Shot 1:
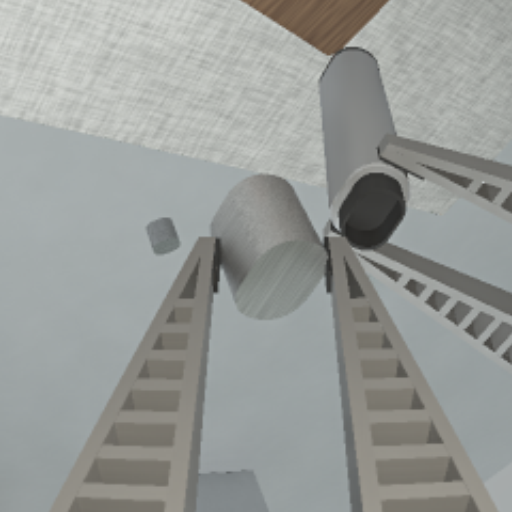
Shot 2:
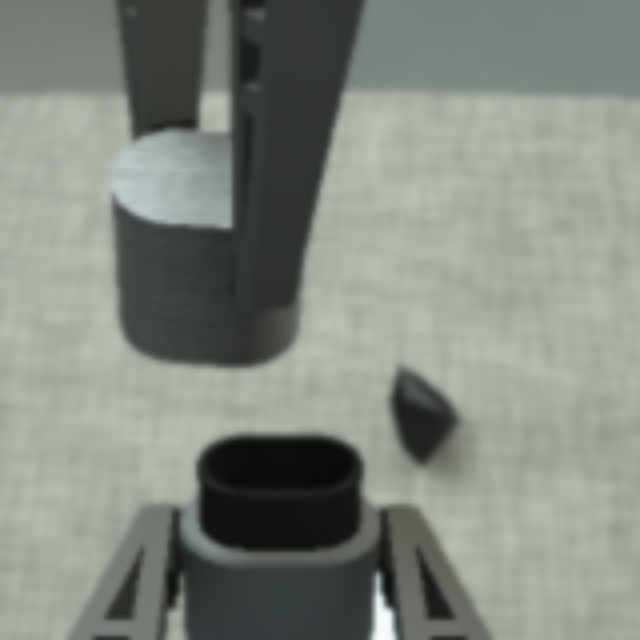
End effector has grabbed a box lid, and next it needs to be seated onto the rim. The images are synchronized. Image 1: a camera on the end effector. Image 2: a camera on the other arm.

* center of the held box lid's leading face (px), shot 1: (252, 213)
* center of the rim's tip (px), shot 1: (373, 220)
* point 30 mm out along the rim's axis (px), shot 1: (384, 291)
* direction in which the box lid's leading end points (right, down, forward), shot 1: [-0.30, -0.62, 0.73]
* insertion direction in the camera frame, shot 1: [0.01, -0.56, 0.83]
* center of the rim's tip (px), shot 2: (280, 463)
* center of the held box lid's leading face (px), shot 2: (209, 317)
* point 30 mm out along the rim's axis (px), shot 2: (280, 242)
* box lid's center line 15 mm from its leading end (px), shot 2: (210, 240)
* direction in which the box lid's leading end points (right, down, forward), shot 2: [-0.04, 0.62, 0.79]
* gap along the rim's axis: 4.8 mm
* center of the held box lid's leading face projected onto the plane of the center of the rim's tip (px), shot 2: (210, 347)
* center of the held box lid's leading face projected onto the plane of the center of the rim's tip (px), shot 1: (252, 203)

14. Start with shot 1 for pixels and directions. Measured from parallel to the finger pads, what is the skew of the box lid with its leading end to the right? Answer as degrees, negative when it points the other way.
-17

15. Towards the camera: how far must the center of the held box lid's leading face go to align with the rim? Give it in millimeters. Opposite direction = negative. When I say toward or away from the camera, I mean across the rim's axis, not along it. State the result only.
-7.4

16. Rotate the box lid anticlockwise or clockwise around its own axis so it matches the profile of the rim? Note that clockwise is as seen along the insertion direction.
anticlockwise

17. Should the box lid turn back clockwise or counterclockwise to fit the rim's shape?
counterclockwise

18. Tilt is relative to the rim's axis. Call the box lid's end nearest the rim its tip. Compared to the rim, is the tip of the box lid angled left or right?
Left.

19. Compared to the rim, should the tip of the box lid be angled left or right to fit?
Right.

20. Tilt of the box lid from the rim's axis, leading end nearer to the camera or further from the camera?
nearer

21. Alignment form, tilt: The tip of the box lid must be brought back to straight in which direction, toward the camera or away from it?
The tip must be brought back 8° away from the camera.

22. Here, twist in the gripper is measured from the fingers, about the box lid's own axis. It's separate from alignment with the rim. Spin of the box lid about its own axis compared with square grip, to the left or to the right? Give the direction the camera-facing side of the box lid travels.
right

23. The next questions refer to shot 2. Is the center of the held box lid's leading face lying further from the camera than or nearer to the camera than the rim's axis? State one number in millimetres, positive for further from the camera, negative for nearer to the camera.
31.7
